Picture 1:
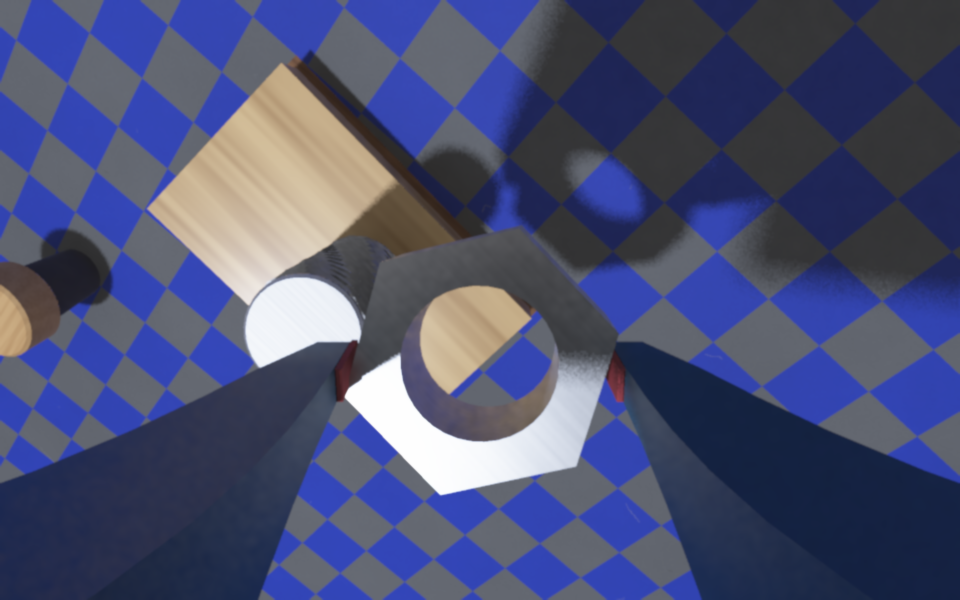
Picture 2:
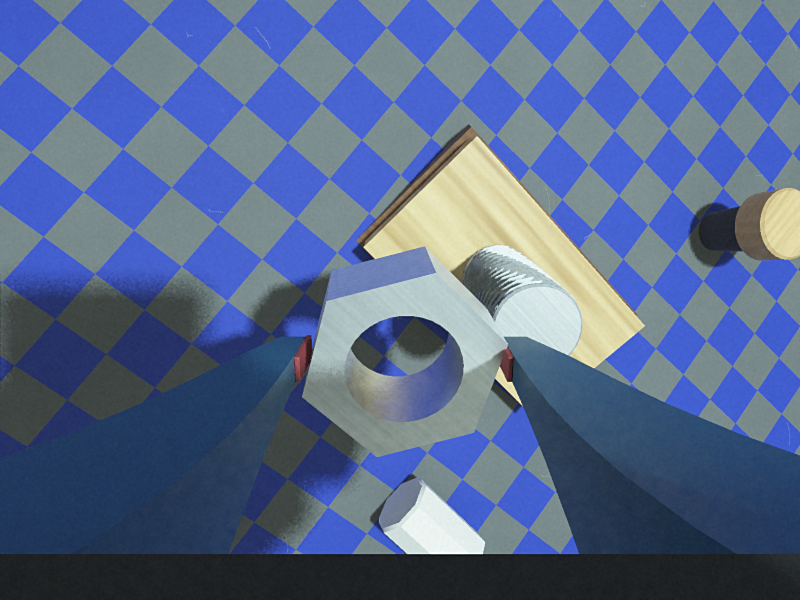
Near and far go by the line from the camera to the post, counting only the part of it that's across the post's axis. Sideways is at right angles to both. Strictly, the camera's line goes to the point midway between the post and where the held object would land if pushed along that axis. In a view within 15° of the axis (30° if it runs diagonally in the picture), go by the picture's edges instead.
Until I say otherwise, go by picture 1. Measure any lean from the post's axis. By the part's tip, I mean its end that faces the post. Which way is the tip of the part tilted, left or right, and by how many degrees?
Right, 5 degrees

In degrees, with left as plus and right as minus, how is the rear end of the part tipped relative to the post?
+5°

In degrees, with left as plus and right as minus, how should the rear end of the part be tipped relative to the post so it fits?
-5°

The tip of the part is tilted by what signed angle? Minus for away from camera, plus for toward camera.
-3°

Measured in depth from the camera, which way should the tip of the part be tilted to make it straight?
Toward the camera

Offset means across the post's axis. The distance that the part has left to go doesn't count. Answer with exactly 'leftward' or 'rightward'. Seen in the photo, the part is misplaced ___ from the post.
rightward
